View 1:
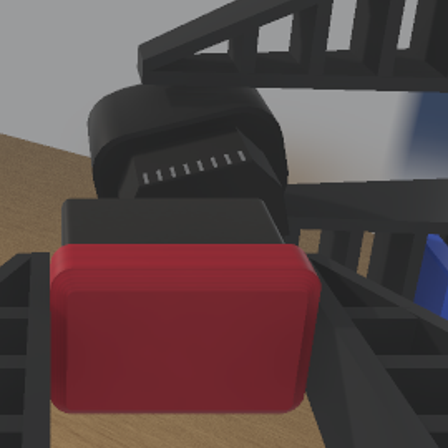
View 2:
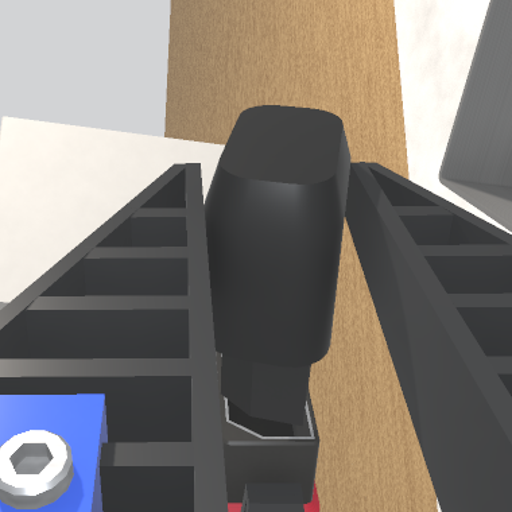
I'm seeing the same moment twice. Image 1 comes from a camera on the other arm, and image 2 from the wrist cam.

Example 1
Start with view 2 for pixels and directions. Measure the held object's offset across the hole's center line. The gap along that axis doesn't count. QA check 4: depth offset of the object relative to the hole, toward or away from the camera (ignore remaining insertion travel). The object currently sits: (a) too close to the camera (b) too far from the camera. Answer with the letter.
a
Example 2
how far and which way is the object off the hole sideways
1 mm right
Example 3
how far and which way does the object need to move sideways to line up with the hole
1 mm left
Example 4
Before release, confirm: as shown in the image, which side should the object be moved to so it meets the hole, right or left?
Left
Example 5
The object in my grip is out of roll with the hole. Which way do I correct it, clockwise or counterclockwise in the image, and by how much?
Counterclockwise, by 14.6°.
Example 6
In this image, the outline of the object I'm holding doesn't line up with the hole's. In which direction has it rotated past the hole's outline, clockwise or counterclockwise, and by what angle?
Clockwise, 14.6°.
